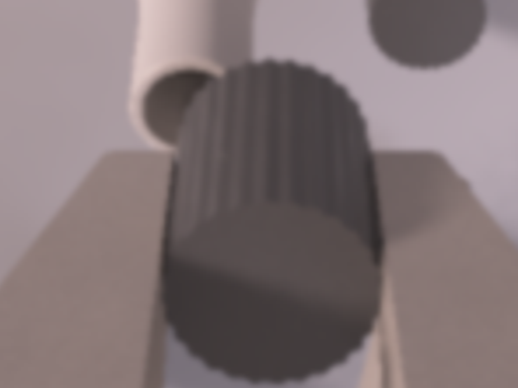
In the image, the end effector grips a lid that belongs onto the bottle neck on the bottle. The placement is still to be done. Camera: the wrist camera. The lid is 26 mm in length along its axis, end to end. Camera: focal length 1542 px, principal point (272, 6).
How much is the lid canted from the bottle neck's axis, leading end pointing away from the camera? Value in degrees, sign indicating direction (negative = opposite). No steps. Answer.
7

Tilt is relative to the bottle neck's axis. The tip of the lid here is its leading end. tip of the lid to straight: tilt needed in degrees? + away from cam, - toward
-7°

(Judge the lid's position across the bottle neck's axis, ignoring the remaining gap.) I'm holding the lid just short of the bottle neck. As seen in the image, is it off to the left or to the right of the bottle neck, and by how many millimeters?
To the right, 8.6 mm

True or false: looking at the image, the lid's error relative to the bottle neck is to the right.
True
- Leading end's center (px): (274, 142)
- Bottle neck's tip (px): (191, 110)
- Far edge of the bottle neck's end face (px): (191, 159)
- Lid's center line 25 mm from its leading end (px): (271, 288)
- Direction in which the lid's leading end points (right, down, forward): [0.01, -0.43, 0.90]
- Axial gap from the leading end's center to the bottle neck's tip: 5.9 mm
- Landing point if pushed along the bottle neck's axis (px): (273, 108)
